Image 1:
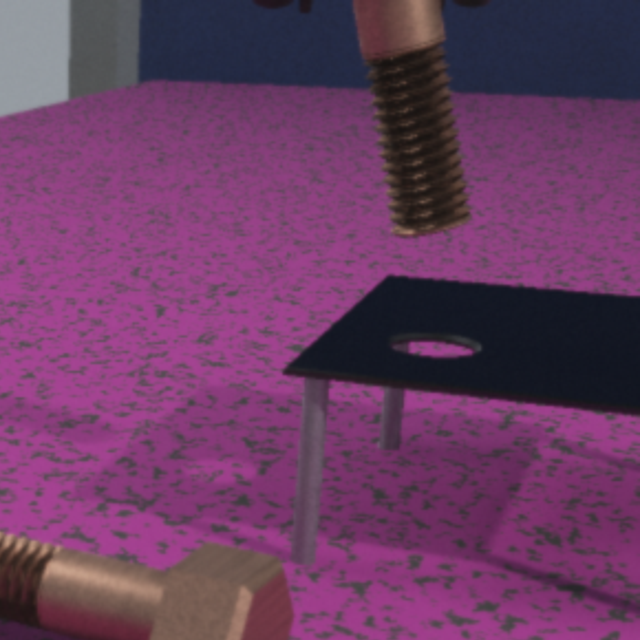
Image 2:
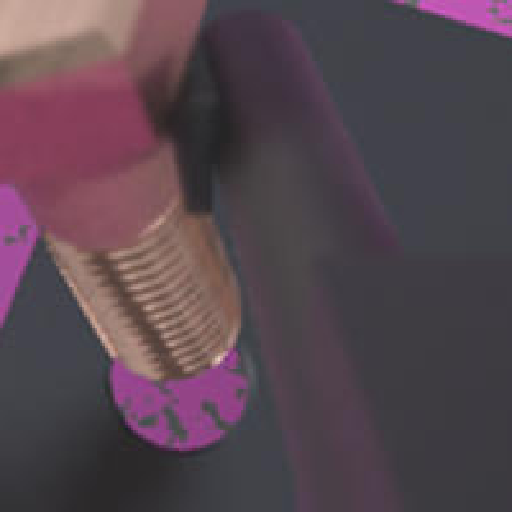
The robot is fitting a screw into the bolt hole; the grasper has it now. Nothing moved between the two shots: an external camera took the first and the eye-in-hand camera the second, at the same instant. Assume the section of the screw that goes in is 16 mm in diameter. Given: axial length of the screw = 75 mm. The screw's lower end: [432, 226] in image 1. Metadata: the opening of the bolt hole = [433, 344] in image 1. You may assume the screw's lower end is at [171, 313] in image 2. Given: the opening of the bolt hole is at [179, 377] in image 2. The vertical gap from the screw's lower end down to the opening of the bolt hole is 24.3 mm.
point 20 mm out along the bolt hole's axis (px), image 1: [443, 247]
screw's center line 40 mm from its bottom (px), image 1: [399, 23]
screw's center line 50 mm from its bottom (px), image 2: [66, 94]
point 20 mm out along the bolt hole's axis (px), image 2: [193, 318]
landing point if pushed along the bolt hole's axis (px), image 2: [157, 386]
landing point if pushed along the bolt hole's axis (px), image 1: [419, 345]

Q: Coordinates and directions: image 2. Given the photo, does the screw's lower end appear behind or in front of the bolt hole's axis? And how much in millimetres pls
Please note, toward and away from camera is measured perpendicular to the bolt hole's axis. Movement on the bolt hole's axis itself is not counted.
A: in front, 1.8 mm

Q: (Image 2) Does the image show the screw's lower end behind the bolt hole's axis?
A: no

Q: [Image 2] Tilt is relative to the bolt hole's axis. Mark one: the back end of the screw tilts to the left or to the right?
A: left

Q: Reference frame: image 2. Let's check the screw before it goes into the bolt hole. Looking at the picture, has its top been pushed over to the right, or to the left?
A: Left
